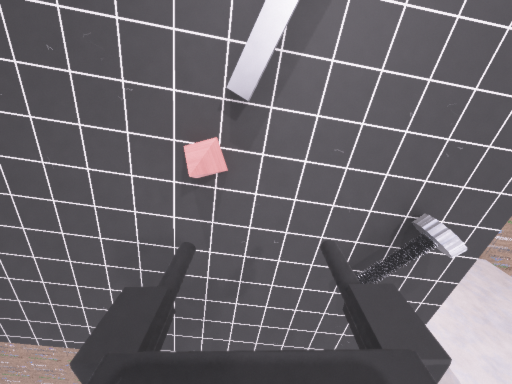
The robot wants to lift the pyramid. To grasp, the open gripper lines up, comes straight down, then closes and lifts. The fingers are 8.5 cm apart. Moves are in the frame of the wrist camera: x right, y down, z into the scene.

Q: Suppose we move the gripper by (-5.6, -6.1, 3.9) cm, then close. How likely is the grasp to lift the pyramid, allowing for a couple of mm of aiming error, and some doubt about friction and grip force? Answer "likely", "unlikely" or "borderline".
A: likely

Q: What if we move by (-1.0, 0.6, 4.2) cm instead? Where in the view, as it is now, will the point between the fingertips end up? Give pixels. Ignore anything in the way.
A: (246, 240)

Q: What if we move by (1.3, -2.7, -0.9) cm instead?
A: (278, 208)

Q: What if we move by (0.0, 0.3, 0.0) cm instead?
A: (257, 251)

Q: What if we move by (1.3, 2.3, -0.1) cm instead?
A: (277, 281)

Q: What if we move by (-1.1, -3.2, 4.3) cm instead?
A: (245, 198)

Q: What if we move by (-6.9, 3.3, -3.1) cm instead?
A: (128, 326)
